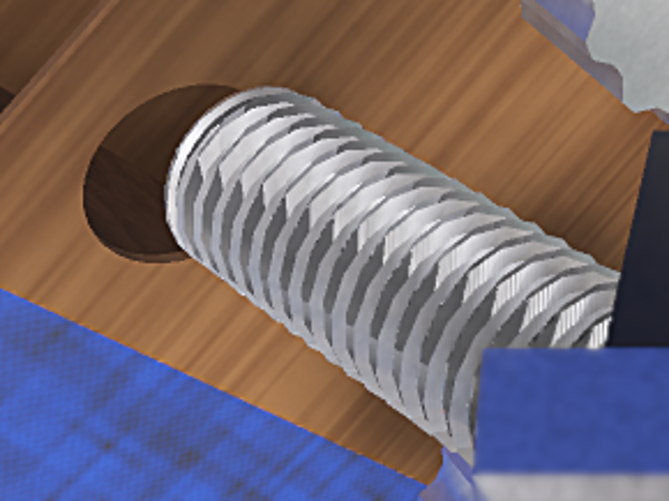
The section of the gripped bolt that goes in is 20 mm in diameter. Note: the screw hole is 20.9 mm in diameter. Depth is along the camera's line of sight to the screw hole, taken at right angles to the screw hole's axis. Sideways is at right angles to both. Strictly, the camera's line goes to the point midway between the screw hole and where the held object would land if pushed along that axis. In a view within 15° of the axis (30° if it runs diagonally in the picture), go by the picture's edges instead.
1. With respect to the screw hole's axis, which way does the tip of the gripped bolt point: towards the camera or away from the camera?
Away

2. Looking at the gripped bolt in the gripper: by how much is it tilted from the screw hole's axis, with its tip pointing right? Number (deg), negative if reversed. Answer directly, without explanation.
-11
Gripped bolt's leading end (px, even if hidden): [247, 175]
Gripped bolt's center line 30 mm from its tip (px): [438, 299]
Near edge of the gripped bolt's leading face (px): [202, 116]
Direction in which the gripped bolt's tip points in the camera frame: [-0.70, -0.37, 0.61]
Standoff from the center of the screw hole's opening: 3.5 mm
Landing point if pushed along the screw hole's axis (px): [233, 157]
